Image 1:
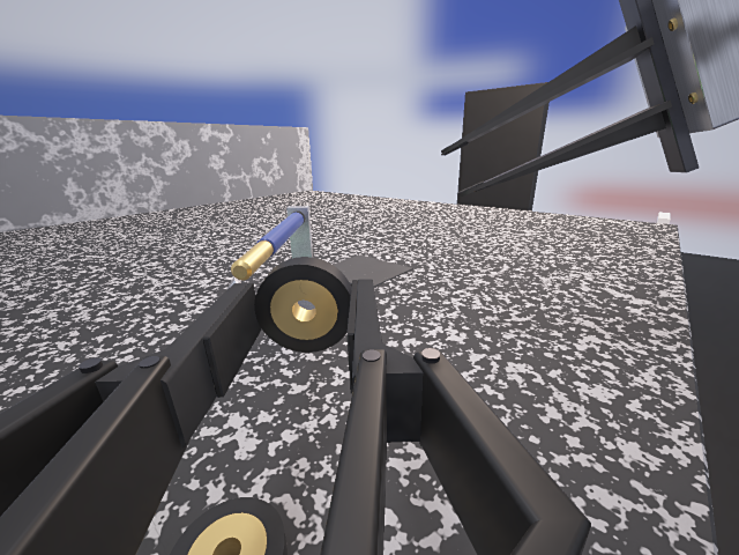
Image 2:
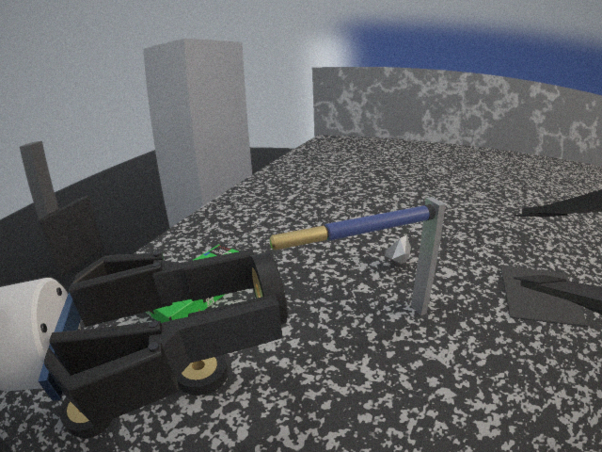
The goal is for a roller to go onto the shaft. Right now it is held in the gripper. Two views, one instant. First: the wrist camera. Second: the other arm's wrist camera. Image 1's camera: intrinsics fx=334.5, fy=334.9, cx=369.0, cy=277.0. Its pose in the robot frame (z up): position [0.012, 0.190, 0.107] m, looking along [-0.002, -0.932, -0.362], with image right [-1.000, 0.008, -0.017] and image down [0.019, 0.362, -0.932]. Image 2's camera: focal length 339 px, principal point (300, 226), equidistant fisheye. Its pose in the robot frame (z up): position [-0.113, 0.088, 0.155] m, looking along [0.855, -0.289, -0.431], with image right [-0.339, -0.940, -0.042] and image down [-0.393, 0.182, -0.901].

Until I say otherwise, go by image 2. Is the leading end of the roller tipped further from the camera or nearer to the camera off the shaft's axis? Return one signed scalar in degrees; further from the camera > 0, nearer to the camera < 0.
1
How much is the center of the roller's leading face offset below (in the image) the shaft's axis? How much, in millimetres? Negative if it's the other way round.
26.6
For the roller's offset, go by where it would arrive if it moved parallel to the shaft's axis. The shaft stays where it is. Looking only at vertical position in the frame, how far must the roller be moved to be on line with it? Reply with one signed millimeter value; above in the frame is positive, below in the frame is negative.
+26.6 mm
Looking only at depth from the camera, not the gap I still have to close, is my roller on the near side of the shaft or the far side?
It's on the near side.
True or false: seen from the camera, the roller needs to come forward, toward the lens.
False
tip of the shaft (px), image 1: (240, 271)
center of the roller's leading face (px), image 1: (308, 300)
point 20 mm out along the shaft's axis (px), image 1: (221, 289)
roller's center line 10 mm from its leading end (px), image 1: (304, 310)
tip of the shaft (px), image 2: (270, 243)
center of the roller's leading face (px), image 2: (276, 287)
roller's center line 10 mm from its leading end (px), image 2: (259, 291)
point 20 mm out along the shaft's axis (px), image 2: (239, 249)
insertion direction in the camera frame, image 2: [0.95, -0.17, 0.27]
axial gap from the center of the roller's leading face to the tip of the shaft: 5.6 mm
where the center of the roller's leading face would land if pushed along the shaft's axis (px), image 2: (285, 285)
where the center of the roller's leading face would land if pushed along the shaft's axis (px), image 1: (310, 294)
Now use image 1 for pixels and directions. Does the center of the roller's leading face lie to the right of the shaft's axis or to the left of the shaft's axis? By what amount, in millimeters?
right, 31.4 mm
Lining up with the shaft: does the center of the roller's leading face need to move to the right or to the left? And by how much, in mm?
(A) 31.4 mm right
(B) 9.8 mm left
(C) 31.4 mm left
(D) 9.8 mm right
C
